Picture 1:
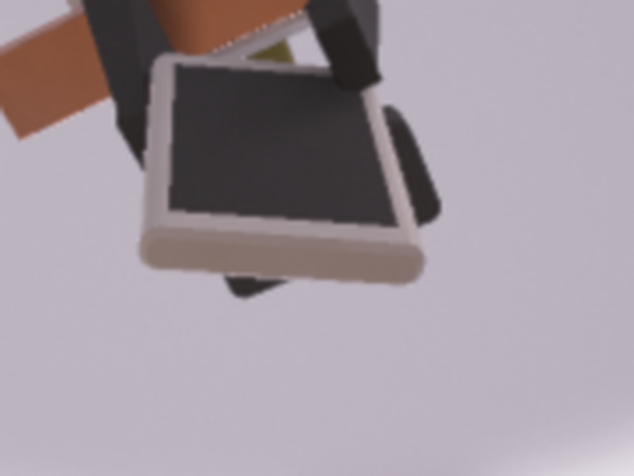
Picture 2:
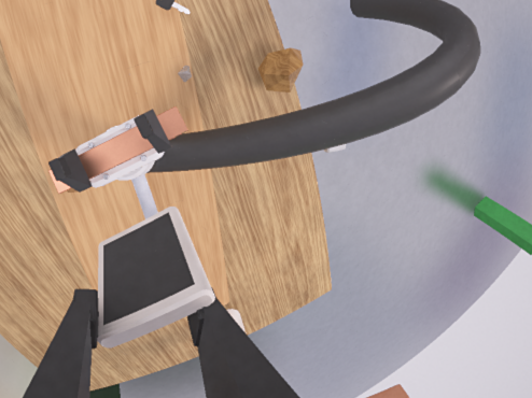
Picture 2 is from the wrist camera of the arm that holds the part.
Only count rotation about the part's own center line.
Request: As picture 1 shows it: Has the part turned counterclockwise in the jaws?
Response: no
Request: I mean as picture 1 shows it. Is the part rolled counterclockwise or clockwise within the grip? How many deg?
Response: 31 degrees clockwise
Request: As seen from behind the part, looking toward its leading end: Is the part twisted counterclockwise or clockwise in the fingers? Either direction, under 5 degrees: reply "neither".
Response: counterclockwise
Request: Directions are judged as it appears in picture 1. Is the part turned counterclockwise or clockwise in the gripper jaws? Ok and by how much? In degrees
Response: 31 degrees clockwise
